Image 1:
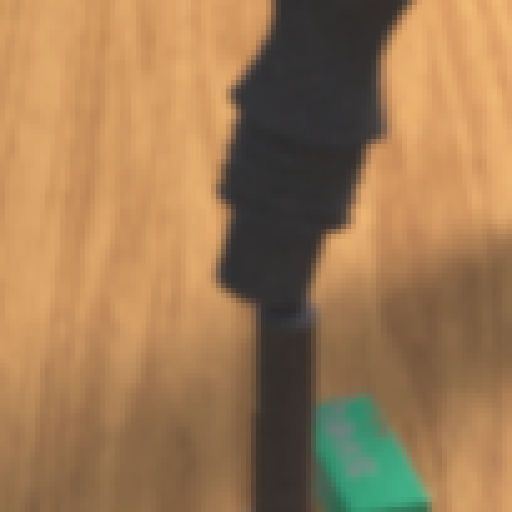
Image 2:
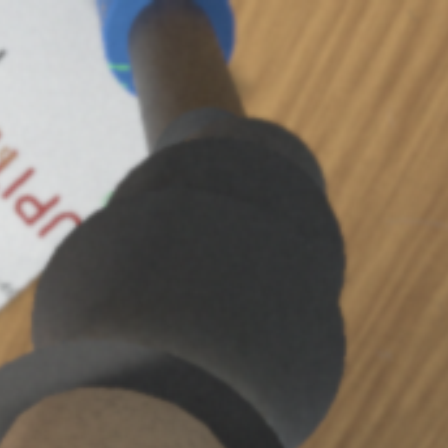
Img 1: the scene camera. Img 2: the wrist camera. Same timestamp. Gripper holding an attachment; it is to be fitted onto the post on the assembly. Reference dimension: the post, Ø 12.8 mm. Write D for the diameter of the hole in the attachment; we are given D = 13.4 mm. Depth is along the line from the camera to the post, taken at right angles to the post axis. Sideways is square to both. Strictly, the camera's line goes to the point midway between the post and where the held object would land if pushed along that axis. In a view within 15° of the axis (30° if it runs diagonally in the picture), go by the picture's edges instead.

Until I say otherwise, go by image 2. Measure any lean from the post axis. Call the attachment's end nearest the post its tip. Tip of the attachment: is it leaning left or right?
Right.
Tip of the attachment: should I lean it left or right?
Left.
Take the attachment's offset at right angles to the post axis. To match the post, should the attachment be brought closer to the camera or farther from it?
Closer
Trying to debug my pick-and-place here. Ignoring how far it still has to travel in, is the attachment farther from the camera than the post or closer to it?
Farther
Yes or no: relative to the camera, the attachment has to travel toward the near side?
Yes
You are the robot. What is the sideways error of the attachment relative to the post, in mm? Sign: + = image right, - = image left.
+3 mm
